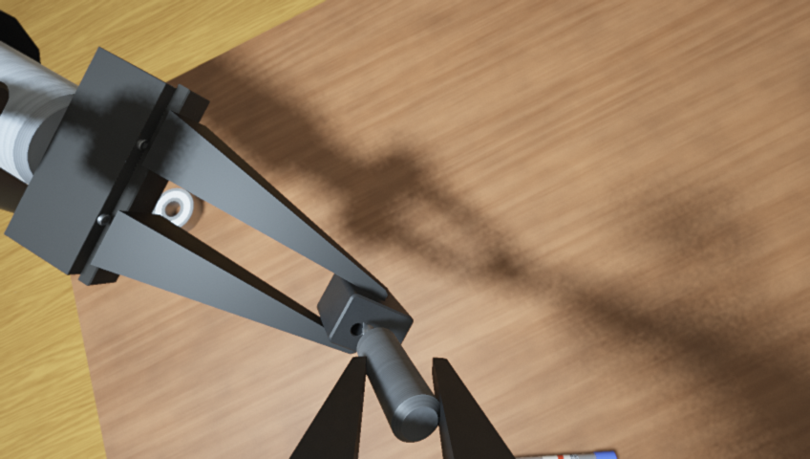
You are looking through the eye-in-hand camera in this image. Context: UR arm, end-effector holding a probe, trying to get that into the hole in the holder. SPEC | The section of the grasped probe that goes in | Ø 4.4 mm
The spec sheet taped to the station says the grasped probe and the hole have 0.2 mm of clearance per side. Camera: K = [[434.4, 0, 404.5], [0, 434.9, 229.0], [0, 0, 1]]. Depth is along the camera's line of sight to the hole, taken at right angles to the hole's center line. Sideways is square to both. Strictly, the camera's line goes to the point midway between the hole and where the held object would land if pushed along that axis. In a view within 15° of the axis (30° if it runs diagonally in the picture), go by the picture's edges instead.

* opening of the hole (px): (357, 329)
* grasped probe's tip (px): (364, 322)
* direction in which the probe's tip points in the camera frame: [-0.33, -0.24, 0.91]
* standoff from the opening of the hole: 2 mm
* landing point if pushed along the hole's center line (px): (362, 320)
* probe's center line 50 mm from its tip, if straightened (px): (413, 406)
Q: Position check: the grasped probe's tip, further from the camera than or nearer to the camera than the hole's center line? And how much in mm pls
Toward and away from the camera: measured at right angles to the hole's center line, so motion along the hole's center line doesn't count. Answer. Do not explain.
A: nearer, 2 mm
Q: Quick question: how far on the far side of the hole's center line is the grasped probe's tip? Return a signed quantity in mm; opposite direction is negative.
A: -2
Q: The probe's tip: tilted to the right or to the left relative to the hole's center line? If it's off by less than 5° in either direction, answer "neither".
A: neither
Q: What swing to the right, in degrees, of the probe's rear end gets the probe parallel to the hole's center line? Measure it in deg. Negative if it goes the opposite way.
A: +0.8
